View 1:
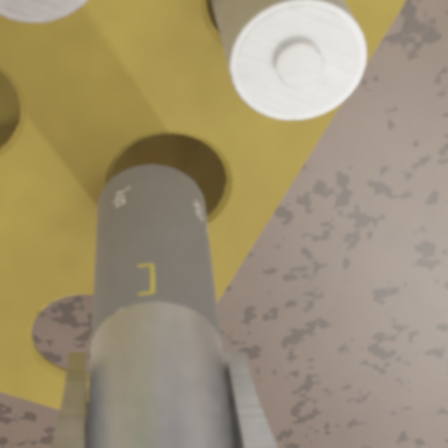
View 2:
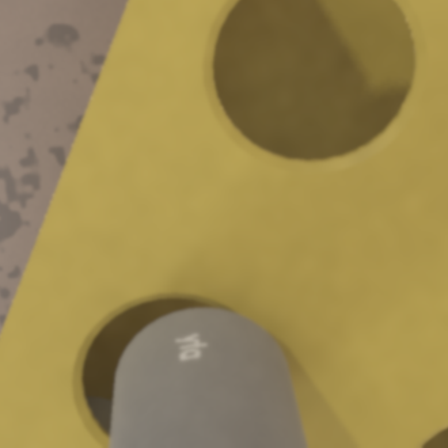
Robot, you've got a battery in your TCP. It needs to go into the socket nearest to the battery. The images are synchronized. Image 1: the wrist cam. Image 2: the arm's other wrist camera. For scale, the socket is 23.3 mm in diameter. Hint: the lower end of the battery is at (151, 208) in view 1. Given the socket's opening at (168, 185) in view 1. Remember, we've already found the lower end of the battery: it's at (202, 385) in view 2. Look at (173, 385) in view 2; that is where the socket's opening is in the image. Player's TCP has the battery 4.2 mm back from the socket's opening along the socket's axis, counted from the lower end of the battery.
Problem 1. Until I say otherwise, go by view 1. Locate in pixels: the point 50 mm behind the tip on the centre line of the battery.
(158, 407)
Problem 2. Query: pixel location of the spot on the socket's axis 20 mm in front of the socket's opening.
(175, 248)
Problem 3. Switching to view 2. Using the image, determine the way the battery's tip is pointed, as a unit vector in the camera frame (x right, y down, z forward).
[-0.02, -0.24, 0.97]
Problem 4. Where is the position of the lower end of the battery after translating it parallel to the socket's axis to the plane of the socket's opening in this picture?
(202, 366)
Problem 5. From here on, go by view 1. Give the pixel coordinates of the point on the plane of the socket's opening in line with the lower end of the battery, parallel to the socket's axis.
(150, 195)
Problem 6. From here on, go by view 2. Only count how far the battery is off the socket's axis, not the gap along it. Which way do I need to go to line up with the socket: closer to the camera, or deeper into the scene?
Deeper into the scene.
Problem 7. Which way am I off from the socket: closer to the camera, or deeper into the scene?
Closer to the camera.
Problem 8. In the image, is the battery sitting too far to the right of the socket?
Yes
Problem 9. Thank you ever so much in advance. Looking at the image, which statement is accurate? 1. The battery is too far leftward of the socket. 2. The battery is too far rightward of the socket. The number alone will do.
2
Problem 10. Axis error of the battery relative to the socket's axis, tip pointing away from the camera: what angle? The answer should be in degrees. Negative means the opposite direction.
0.1
